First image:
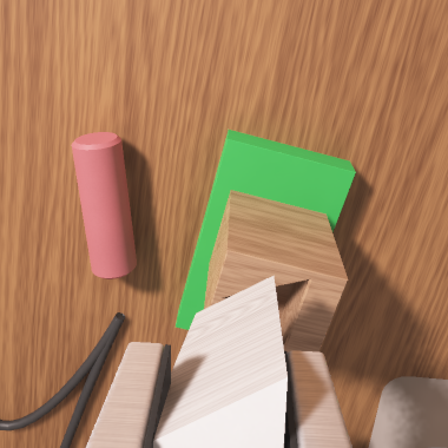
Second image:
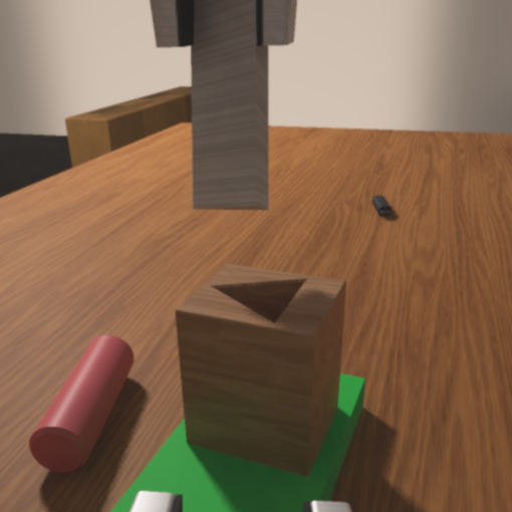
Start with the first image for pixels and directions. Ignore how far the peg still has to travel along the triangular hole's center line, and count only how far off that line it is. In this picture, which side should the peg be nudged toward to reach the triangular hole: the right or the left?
It should be nudged toward the right.
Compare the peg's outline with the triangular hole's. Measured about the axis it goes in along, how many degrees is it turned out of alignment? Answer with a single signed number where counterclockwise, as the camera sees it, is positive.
+13 degrees
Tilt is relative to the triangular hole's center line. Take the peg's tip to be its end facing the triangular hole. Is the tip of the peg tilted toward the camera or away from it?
away
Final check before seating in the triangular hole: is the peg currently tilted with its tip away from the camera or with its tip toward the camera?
It is tilted with its tip 21° away from the camera.
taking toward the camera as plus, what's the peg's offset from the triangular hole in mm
+15.0 mm
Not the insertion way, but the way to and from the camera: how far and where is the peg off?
15.0 mm too close to the camera
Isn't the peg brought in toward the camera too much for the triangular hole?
Yes
